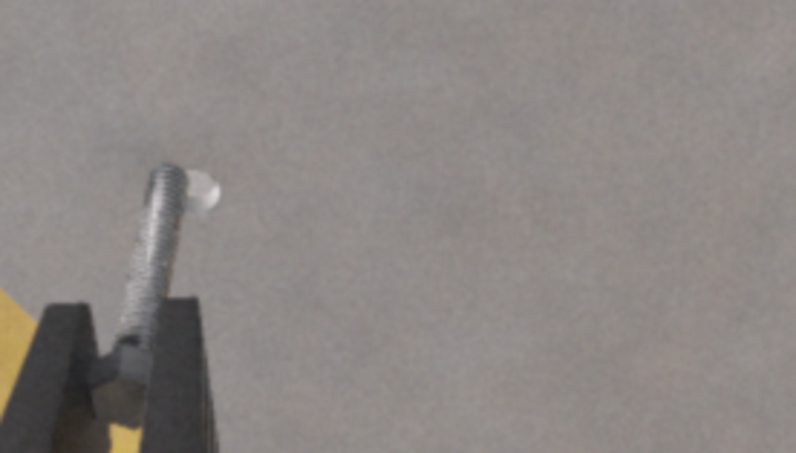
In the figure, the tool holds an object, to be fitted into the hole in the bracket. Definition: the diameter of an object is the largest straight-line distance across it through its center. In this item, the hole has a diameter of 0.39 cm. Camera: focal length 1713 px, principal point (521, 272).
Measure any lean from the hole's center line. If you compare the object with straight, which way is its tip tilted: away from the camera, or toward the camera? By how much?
Toward the camera, 3 degrees
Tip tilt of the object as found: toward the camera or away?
As found, the tip is tilted 3° toward the camera.
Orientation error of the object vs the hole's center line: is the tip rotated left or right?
right
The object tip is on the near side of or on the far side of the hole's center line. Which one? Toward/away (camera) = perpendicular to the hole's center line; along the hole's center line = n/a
near side
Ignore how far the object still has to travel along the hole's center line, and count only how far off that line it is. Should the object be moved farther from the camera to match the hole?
Yes
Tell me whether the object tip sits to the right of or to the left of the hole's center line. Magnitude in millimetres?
2 mm left
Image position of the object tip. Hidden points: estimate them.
(169, 178)
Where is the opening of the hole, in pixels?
(192, 193)
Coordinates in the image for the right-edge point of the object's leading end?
(189, 180)
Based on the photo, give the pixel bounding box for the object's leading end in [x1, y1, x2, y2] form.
[149, 162, 189, 193]
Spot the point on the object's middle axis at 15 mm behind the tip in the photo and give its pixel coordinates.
(144, 311)
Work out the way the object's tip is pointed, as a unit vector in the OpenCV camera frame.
[-0.05, -0.63, 0.77]
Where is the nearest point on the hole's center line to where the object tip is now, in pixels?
(190, 207)
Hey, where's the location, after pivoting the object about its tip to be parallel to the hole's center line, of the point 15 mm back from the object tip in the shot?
(154, 304)
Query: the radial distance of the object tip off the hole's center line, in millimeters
3
